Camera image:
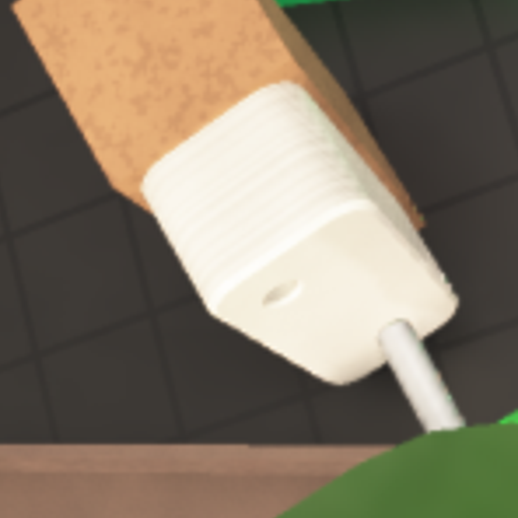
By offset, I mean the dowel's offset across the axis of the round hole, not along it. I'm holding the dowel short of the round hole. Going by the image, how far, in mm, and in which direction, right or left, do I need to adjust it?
12.0 mm, left

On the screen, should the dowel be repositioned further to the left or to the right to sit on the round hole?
It should be repositioned further to the left.

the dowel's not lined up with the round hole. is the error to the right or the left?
to the right

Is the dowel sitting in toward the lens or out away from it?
in

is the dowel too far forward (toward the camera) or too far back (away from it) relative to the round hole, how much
too far forward, 7.1 mm

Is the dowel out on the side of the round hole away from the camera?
No
